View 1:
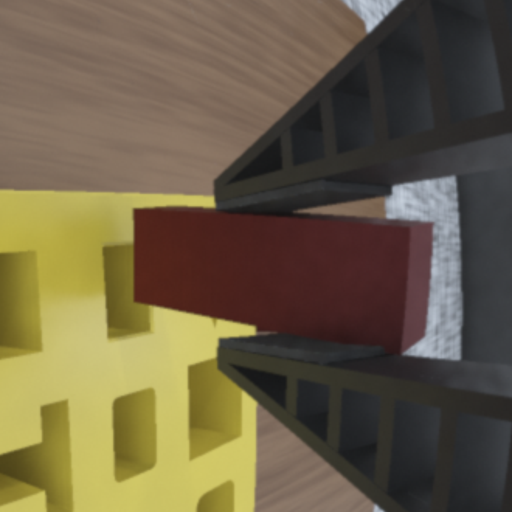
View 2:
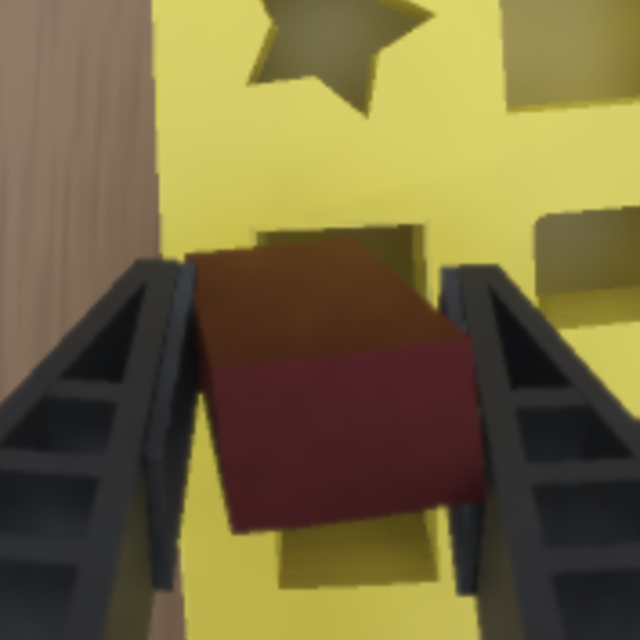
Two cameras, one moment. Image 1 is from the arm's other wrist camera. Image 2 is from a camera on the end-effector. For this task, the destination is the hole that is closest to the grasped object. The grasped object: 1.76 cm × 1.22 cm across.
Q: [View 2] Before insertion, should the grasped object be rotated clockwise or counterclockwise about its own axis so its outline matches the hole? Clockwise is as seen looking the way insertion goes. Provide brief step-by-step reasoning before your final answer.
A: Across its tip, its midline runs from (189, 310) to (358, 292)
Matched to the hole, that would run from (189, 305) to (358, 296)
So it's rolled about 3° counterclockwise
=> clockwise
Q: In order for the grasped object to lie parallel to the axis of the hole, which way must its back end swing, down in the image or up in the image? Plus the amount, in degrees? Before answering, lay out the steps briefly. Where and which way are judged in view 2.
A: Tip at (274, 301)
50 mm back along its center line: (347, 431)
If it were straight, that would be at (250, 417)
The difference has a component of 14.2 px down in the image
At about 13.59 px/mm, that's 14.2 / 13.59 = 1.0 mm
Its back end leans asin(1.0 / 50) = 1° that way, so its tip points up in the image
=> up, 1°
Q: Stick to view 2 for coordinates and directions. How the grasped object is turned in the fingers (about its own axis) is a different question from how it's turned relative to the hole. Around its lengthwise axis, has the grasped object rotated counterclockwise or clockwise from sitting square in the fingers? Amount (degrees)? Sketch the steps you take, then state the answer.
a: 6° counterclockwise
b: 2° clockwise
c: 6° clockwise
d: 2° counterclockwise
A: Across its tip, its midline runs from (189, 310) to (358, 292)
Square in the fingers, that would run from (189, 300) to (358, 301)
So it's rolled about 6° counterclockwise
=> a
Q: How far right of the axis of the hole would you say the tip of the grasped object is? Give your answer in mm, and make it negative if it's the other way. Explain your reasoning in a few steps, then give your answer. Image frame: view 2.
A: Tip at (274, 301), hole at (342, 286)
Gap along the axis ≈ 7.4 mm
Pushed straight in, it lands at (276, 290)
Its miss has a component of 66.5 px left
Scale that way ≈ 9.24 px/mm
Offset = 66.5 / 9.24 = 7.2 mm
=> -7.2
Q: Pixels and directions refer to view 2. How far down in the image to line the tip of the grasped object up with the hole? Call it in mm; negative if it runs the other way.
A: -0.6
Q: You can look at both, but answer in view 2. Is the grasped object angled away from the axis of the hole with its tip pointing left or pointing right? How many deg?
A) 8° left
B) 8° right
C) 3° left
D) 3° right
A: A
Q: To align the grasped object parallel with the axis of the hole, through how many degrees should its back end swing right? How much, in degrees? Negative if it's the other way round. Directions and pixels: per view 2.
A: -8
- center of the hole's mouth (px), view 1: (129, 289)
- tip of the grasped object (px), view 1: (155, 252)
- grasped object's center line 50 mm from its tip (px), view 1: (407, 284)
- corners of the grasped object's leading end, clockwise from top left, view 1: (132, 208), (175, 205), (174, 292), (133, 302)
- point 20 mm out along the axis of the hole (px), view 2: (346, 317)
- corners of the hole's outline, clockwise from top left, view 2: (255, 231), (424, 224), (430, 338), (261, 346)
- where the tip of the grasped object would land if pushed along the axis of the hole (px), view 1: (126, 254)
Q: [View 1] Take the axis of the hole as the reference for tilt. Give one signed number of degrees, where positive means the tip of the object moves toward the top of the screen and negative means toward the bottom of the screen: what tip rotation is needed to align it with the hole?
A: -8
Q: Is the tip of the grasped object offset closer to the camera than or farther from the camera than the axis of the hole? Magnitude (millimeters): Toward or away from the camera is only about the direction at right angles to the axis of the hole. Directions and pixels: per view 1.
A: closer, 0.6 mm
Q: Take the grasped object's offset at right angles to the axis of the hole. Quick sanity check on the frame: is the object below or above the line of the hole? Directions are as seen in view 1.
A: Above
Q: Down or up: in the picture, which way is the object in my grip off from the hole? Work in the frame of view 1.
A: up
